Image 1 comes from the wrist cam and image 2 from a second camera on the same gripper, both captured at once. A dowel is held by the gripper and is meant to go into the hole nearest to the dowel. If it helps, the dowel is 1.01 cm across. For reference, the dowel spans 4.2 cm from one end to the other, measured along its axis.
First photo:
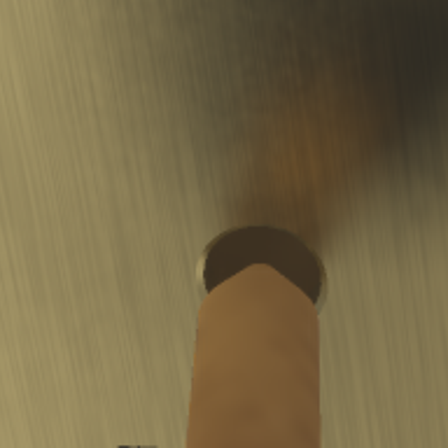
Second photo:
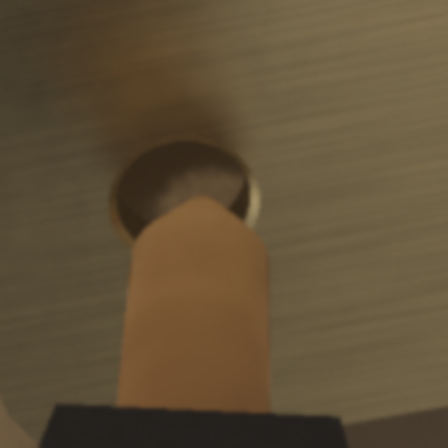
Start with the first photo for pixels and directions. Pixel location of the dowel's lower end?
x=260, y=277
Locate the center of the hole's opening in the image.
x=261, y=282
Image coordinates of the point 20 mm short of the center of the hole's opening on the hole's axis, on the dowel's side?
x=234, y=424
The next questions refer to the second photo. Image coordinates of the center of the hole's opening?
x=184, y=203
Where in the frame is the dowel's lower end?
x=202, y=212
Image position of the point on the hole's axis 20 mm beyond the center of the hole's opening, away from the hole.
x=207, y=373
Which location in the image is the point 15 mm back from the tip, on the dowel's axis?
x=196, y=351
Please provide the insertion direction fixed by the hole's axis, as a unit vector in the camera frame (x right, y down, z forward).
[-0.03, -0.35, 0.94]
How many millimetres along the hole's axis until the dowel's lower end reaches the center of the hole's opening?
1 mm
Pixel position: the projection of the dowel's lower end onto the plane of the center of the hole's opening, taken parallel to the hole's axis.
x=201, y=202
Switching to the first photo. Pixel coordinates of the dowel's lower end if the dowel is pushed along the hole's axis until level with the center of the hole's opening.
x=261, y=269
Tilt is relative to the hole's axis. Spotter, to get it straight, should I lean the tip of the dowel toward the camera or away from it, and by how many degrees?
Away from the camera, 6°
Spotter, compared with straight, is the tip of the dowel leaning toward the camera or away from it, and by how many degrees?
Toward the camera, 6°
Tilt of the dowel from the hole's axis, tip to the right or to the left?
Left
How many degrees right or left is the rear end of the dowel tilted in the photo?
5° right.
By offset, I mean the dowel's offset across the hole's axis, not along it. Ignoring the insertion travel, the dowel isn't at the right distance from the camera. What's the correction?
Move it farther from the camera.
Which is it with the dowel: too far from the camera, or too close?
Too close to the camera, 1 mm.
